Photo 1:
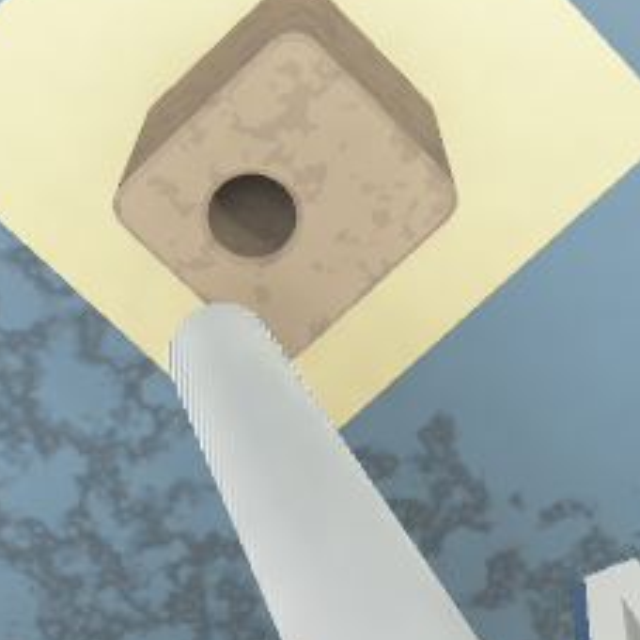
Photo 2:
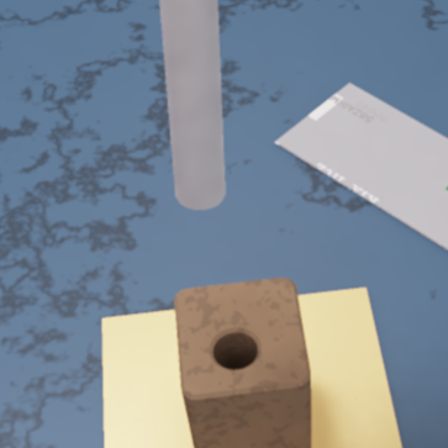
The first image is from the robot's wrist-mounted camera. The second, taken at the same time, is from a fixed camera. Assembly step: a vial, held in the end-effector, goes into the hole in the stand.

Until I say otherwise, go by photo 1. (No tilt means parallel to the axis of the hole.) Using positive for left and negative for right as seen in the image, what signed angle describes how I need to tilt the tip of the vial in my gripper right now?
-10.2°
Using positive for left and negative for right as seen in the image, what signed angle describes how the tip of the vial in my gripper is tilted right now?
10.2°
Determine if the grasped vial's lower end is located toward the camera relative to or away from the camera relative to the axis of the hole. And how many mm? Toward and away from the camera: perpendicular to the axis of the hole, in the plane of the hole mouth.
toward, 3.4 mm
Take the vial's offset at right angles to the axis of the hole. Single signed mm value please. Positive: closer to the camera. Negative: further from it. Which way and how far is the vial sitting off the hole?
3.4
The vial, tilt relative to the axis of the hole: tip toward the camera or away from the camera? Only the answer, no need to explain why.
away
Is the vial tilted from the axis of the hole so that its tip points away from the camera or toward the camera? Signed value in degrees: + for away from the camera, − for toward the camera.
7.6
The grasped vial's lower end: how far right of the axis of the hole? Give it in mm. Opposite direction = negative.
-1.7
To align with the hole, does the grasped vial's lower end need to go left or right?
right
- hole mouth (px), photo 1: (252,218)
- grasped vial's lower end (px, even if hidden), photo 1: (219,351)
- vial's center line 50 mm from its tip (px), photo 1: (316,530)
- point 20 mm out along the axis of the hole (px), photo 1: (246,266)
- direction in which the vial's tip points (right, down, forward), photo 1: [-0.28, -0.22, 0.94]
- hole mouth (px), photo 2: (235,348)
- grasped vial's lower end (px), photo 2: (200,197)
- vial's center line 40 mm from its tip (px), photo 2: (189,20)
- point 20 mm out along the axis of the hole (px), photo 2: (229,303)
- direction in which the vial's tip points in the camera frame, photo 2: [-0.04, 0.75, 0.66]
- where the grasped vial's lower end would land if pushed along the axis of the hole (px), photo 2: (221,345)
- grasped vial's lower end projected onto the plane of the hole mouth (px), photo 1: (242,192)
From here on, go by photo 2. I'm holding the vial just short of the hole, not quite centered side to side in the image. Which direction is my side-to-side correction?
Rightward.
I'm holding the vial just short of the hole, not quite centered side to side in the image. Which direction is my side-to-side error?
Leftward.
